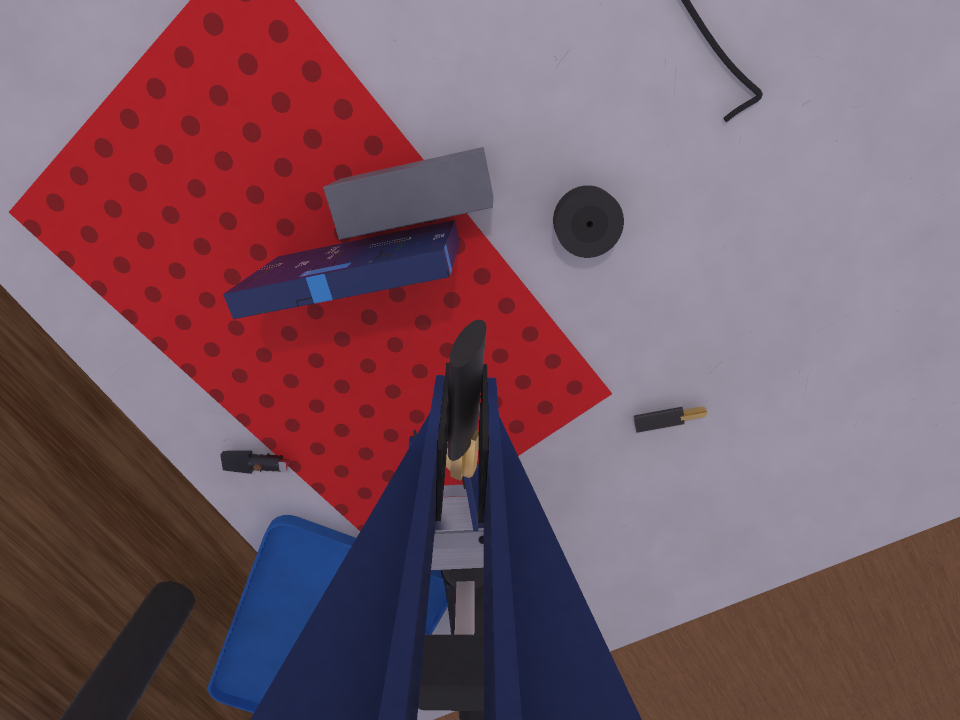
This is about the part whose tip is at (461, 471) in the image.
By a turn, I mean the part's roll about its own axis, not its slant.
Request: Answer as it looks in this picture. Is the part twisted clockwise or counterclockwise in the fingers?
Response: clockwise
